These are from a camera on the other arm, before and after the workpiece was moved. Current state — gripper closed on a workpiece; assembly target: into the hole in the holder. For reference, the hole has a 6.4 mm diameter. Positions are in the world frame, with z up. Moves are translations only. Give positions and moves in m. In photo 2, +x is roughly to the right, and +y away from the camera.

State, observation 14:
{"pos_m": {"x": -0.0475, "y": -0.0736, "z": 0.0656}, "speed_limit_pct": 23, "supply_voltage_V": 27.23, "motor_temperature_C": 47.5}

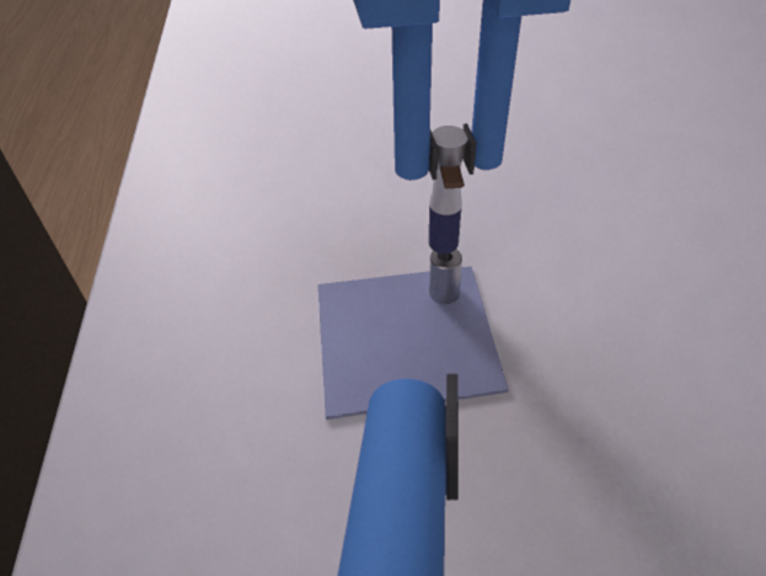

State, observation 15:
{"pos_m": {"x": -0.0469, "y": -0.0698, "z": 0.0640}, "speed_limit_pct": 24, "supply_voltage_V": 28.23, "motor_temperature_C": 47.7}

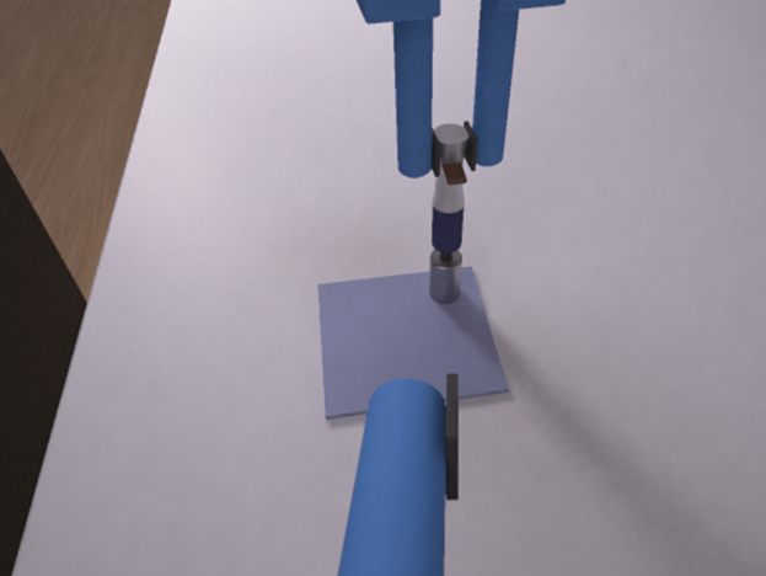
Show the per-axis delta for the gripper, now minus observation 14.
{"x": 0.0006, "y": 0.0038, "z": -0.0016}

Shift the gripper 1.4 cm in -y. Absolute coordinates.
{"x": -0.0469, "y": -0.0838, "z": 0.0640}
